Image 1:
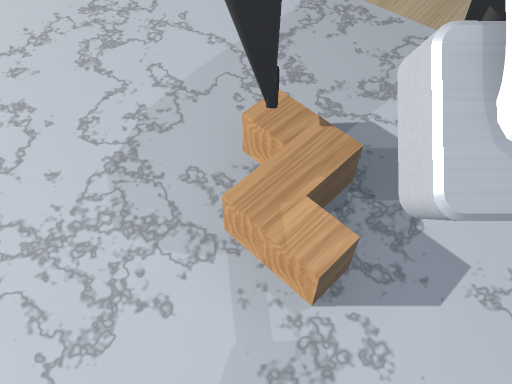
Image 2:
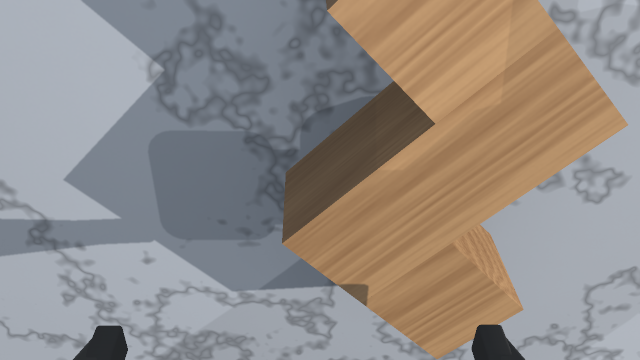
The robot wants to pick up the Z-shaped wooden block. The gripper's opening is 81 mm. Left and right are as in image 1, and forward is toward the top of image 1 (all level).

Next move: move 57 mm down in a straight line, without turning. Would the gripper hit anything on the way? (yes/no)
yes
